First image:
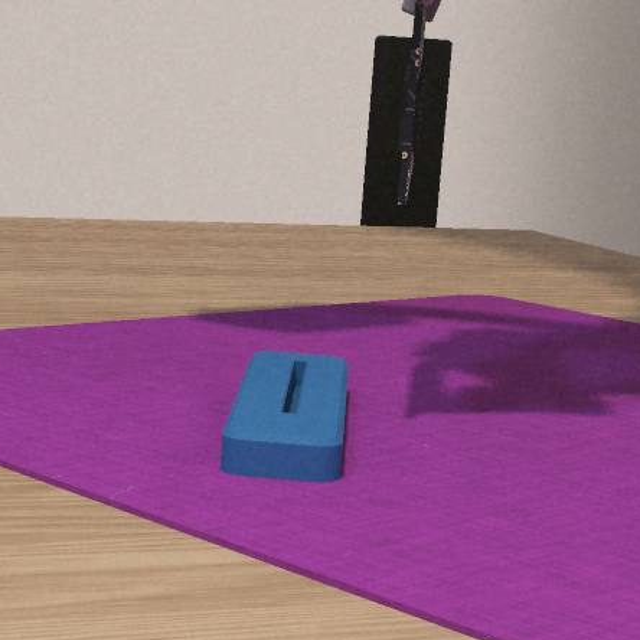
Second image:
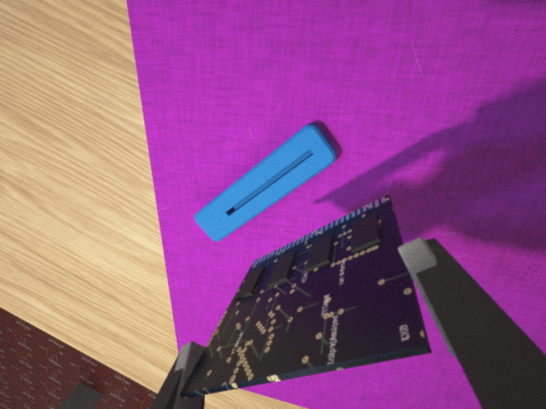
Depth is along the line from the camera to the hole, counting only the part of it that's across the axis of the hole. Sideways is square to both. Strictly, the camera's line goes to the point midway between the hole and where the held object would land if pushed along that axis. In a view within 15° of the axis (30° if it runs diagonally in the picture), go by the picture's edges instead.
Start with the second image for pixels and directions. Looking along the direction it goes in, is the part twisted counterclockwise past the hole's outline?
No.

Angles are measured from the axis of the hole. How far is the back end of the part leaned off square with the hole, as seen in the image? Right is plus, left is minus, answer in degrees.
-2°

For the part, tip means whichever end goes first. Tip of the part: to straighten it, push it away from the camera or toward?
Away

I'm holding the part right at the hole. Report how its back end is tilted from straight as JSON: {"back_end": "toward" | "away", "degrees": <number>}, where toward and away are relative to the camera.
{"back_end": "away", "degrees": 3}

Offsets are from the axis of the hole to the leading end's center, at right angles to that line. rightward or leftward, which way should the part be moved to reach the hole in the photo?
leftward
